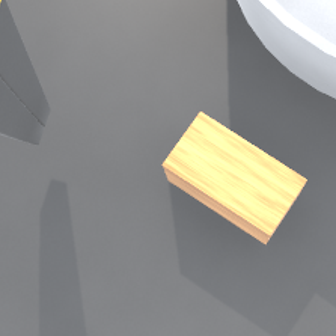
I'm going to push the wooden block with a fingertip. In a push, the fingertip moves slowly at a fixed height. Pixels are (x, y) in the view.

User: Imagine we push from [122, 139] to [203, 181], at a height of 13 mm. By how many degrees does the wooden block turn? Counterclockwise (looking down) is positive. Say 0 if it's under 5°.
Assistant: 17
